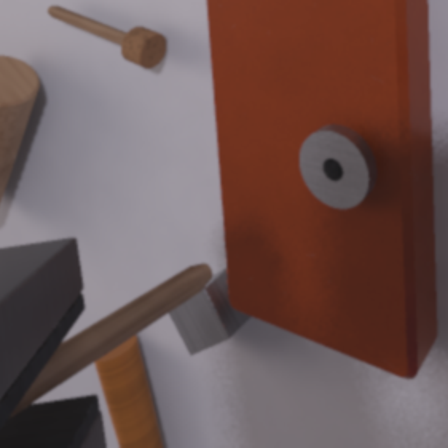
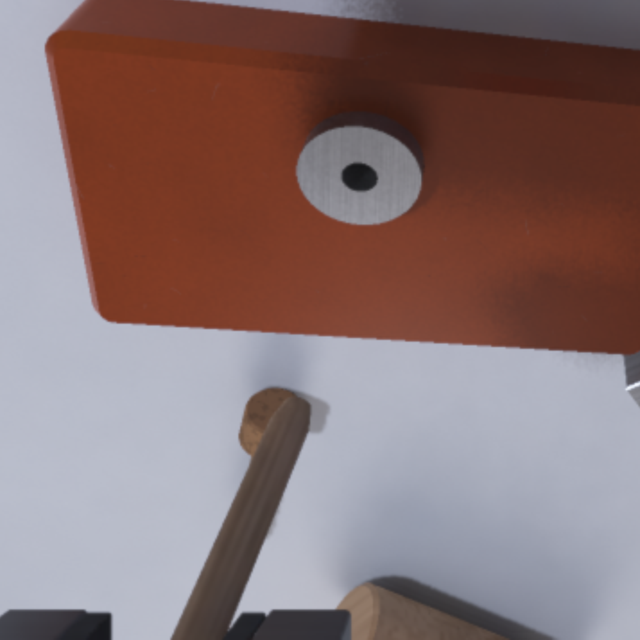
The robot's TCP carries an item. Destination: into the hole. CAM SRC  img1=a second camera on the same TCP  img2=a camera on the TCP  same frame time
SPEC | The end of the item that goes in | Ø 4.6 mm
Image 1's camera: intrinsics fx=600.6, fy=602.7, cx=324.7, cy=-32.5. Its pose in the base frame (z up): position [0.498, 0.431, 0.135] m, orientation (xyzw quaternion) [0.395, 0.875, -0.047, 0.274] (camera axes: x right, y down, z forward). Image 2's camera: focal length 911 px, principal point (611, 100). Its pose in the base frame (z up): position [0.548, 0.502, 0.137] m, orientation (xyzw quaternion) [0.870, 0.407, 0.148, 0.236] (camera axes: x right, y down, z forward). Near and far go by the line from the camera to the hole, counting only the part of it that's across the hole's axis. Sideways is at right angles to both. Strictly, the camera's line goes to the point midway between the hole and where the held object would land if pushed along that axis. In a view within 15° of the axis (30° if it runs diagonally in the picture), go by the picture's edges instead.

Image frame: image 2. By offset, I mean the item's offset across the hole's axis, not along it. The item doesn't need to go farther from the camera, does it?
No, it doesn't.

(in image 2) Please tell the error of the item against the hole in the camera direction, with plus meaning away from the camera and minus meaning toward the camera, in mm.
+0.7 mm

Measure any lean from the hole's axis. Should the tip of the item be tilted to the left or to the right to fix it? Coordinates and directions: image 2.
The tip should be tilted to the left.
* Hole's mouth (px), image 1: (332, 169)
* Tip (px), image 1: (205, 272)
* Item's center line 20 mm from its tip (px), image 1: (112, 330)
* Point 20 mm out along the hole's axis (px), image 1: (285, 209)
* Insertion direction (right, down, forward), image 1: [0.52, -0.14, 0.85]
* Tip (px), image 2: (297, 405)
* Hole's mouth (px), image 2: (359, 177)
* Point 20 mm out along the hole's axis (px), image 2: (335, 263)
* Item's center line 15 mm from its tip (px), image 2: (247, 523)
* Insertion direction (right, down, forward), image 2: [-0.07, -0.53, 0.85]
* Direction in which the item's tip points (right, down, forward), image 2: [0.06, -0.53, 0.85]
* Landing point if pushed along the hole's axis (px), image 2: (360, 181)
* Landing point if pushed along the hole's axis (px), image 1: (330, 169)
